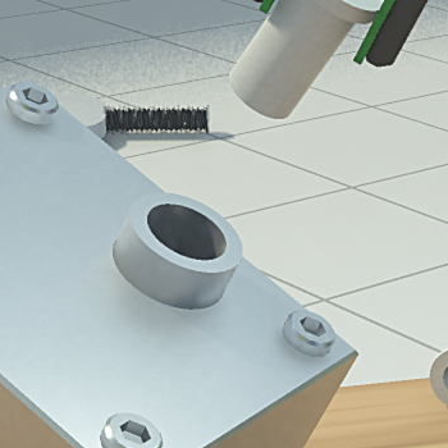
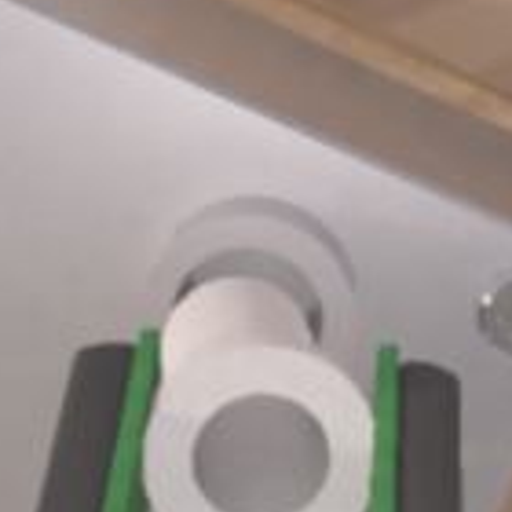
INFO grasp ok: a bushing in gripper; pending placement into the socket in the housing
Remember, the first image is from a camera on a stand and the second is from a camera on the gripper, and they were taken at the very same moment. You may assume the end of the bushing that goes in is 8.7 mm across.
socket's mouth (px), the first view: (187, 231)
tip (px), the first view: (260, 93)
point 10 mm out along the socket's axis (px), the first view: (217, 169)
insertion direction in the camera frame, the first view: [-0.42, 0.70, 0.58]
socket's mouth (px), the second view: (247, 322)
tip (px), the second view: (236, 348)
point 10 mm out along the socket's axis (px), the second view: (237, 364)
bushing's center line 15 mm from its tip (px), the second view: (255, 435)
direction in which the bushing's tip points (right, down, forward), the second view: [-0.09, -0.34, 0.94]
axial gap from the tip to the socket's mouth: 20 mm
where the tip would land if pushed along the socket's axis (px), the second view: (256, 266)
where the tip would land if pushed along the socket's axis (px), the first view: (199, 218)

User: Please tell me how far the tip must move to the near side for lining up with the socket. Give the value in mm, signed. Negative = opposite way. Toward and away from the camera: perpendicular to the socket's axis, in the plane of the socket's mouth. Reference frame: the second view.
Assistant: -4

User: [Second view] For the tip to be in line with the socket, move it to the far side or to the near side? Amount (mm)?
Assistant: far side, 4 mm

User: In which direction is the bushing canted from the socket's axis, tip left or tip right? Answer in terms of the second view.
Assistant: left
